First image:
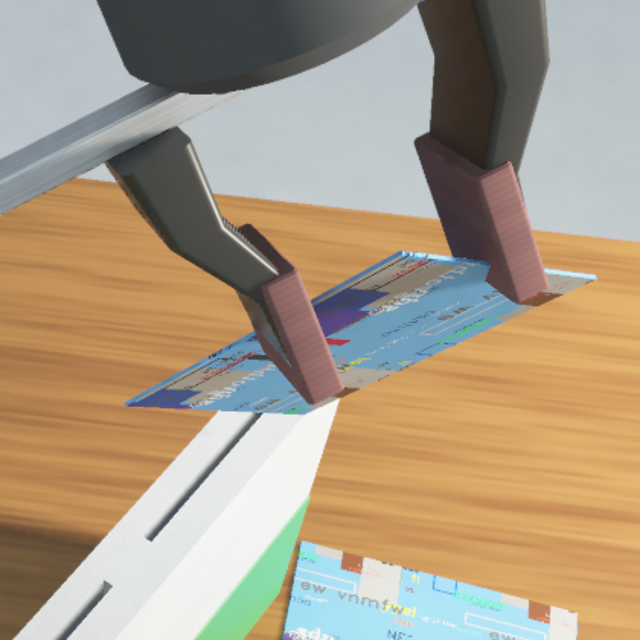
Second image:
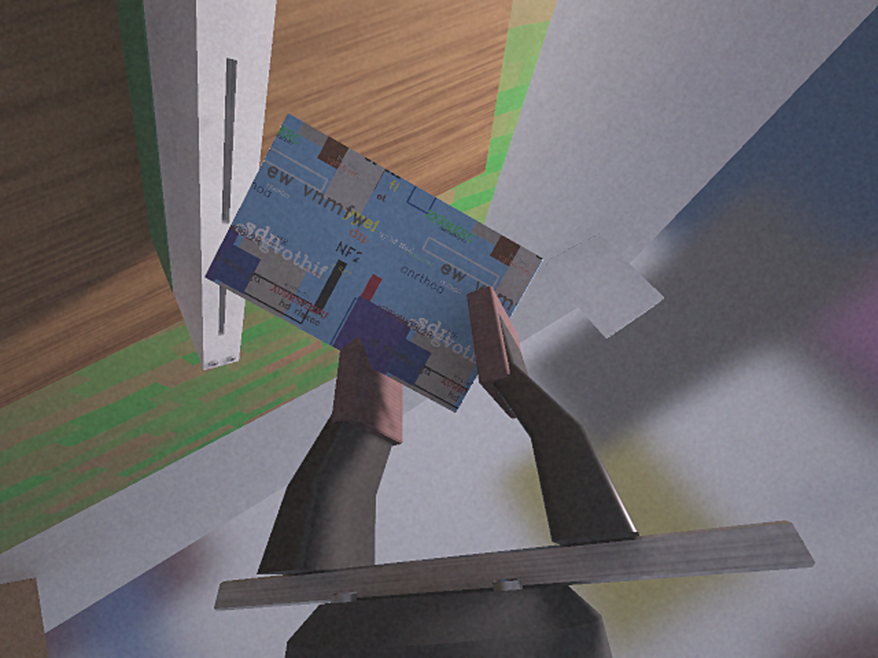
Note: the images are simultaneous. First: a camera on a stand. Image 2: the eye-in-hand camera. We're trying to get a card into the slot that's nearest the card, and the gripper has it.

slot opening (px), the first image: (209, 467)
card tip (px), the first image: (217, 409)
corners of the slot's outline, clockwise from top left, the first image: (263, 398), (271, 403), (151, 542), (142, 536)
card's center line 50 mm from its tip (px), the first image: (368, 333)
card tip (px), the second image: (245, 196)
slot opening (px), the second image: (228, 155)
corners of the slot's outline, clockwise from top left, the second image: (226, 57), (237, 60), (229, 223), (221, 224)
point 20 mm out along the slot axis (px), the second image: (251, 195)
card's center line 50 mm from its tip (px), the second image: (395, 279)
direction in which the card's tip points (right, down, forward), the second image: [-0.87, -0.48, -0.04]
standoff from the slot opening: 20.3 mm
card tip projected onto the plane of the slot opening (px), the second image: (222, 154)
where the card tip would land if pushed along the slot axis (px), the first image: (204, 464)
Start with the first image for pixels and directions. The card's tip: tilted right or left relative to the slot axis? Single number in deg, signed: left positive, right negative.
32
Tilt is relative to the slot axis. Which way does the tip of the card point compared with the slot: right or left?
Left
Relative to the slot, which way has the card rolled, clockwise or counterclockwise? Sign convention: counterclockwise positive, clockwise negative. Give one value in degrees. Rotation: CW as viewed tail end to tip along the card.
-38
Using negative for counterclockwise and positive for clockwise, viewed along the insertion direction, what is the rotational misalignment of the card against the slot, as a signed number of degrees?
+38°
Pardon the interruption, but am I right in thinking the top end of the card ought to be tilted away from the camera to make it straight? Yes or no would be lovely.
Yes
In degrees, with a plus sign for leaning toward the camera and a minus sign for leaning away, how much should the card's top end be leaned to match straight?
-10°
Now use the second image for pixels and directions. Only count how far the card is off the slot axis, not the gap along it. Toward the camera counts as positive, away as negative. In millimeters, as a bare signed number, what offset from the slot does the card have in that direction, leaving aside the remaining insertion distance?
0.7
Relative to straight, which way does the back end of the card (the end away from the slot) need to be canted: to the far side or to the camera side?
Camera side
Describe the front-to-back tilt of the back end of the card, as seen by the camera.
Leaning away from the camera
